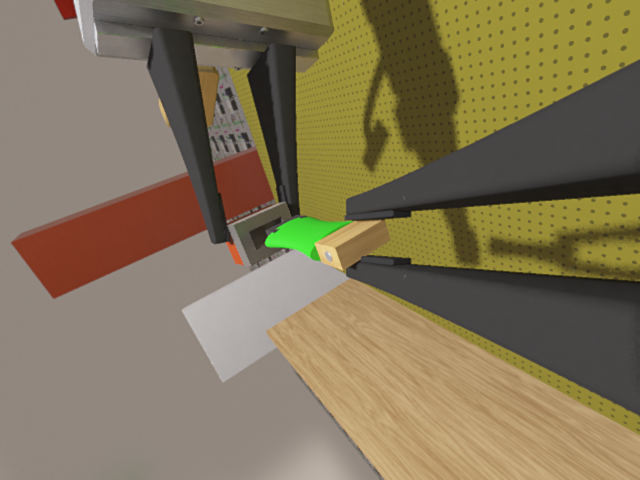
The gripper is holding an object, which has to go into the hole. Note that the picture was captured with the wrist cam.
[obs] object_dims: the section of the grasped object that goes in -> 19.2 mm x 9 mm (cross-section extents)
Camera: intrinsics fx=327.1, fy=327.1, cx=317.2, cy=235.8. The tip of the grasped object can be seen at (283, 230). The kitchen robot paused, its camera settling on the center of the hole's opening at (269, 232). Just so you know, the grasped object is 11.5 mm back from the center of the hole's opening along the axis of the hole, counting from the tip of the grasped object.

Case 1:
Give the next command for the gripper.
Tilt the object's tail end 5° toward the top of the picture and 3° to the far side, pivoting on its tip. Move the object 1.1 mm toward the bottom of the picture and 3.0 mm to the near side. Then slide it straight in.

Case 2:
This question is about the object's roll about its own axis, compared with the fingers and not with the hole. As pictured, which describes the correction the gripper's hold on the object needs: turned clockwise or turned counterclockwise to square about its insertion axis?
It needs to be turned clockwise.

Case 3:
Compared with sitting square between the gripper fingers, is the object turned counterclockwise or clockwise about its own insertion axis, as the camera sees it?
Counterclockwise
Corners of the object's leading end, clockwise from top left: (265, 230), (295, 215), (300, 230), (271, 245)
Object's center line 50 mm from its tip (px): (338, 239)
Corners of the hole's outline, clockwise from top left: (248, 231), (281, 216), (288, 234), (256, 250)
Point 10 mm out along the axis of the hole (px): (277, 232)
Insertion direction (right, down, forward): [-0.55, 0.01, 0.83]
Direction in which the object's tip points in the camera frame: [-0.52, -0.09, 0.85]
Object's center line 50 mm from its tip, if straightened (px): (342, 227)
